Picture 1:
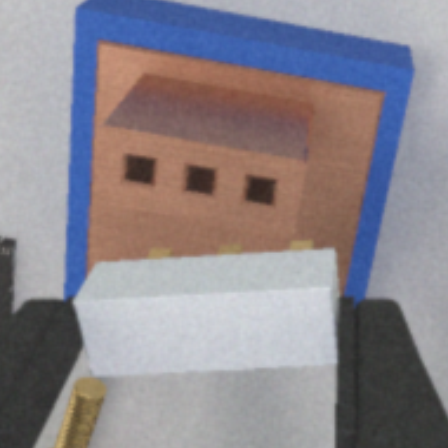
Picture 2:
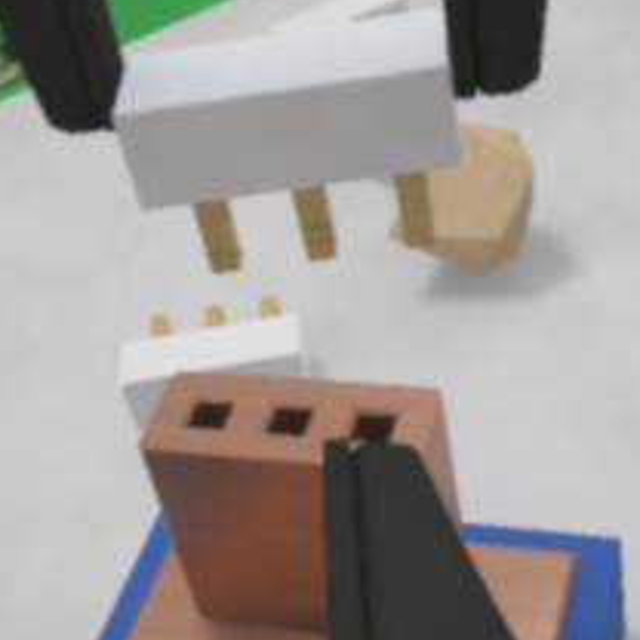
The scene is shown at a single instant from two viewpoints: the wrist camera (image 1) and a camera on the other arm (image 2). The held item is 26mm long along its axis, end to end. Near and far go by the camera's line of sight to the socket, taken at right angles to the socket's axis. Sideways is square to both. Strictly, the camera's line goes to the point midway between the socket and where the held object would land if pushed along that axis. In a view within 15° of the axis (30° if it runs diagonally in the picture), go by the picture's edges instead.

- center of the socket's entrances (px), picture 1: x=199, y=181
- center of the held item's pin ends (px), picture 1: x=232, y=254
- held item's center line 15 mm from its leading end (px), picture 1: x=219, y=296
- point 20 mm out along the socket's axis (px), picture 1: x=182, y=223
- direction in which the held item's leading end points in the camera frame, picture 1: [0.02, -0.47, 0.88]
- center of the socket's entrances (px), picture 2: x=288, y=418
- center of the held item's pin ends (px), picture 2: x=322, y=251
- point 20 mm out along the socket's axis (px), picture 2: x=259, y=305
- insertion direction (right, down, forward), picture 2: [0.19, 0.72, 0.66]
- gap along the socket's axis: 29 mm
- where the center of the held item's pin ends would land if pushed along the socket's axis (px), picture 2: x=359, y=422
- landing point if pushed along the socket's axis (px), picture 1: x=251, y=189
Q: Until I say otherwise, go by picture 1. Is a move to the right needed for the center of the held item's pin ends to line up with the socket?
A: no
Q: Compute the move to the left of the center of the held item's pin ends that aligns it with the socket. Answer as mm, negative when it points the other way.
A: 10
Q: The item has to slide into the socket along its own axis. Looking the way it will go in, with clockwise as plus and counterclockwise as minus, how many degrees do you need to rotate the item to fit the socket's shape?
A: +15°
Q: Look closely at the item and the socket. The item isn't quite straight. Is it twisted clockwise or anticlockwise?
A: anticlockwise
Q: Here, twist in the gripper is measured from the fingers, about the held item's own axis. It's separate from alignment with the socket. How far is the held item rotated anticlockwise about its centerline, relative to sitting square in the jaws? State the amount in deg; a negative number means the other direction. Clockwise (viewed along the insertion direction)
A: 4
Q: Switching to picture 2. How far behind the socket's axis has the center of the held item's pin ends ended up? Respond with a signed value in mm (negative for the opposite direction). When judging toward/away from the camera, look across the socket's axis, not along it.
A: -4
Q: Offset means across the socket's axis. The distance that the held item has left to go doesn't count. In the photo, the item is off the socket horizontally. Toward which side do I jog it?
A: The left side
